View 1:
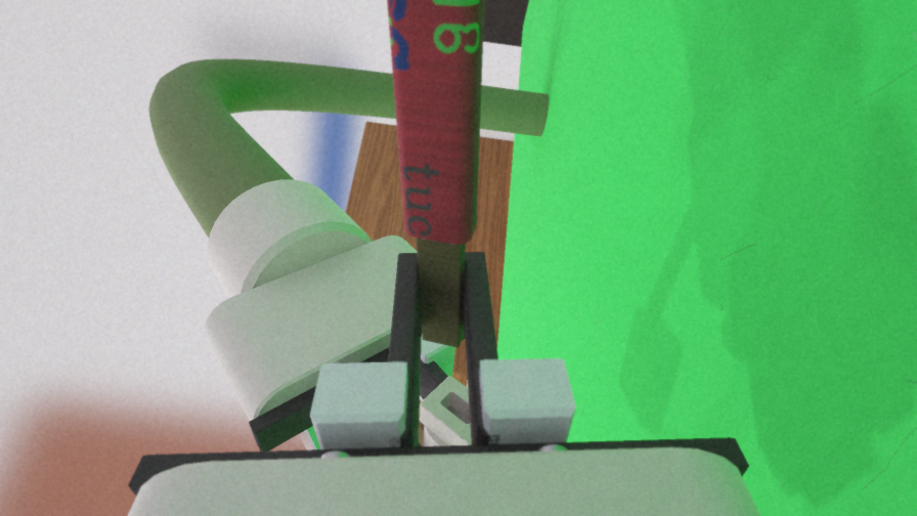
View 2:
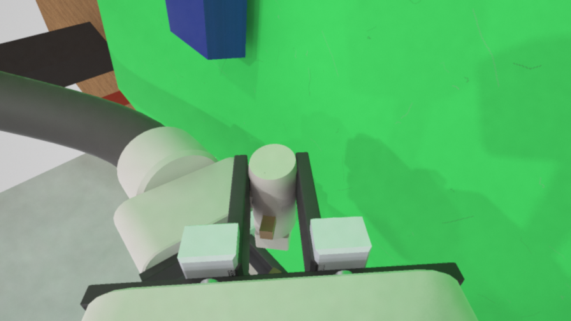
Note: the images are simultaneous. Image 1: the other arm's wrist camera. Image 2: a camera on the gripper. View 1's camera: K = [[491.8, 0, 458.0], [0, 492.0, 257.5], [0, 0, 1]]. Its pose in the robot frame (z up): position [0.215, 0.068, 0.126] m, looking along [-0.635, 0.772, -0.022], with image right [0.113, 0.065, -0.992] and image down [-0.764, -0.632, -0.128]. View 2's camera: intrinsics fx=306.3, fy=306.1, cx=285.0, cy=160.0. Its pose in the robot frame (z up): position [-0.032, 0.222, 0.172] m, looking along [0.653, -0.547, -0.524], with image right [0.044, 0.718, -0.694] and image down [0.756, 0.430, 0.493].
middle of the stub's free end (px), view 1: (443,336)
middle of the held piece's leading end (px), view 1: (459,407)
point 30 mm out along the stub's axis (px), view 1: (444,401)
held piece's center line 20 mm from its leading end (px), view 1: (455,441)
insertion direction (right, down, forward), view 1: [0.01, -0.77, -0.63]
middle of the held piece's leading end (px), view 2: (275,230)
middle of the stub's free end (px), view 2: (271,277)
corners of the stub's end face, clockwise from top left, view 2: (273,266), (281,271), (270,287), (261,282)
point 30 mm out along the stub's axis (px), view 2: (272,238)
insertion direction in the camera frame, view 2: [-0.03, 0.80, 0.59]
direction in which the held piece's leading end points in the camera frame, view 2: [0.01, 0.77, 0.64]
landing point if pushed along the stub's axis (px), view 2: (275,267)
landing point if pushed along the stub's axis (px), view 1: (460,345)
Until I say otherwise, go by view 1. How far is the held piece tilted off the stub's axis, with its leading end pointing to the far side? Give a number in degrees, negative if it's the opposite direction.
-1
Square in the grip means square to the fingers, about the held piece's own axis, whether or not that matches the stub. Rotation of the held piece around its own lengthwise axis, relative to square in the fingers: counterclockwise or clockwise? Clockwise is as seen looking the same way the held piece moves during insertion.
clockwise
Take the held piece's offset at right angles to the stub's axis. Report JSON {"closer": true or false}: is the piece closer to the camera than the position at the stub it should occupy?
{"closer": true}
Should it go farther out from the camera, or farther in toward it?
Farther out from the camera, 3 mm.
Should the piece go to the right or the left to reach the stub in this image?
The left
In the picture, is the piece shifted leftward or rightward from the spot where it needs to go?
It's shifted rightward.
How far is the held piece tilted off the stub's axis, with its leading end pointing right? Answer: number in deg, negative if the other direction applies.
+4
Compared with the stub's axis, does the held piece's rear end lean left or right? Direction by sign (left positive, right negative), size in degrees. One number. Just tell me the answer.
+4
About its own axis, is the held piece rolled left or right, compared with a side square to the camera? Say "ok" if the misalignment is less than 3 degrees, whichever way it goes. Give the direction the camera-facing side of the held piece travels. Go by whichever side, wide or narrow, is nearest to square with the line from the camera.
left
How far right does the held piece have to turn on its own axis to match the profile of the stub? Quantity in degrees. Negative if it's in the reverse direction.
+24
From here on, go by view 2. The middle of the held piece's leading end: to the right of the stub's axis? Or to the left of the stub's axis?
right
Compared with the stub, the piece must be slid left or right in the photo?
Left
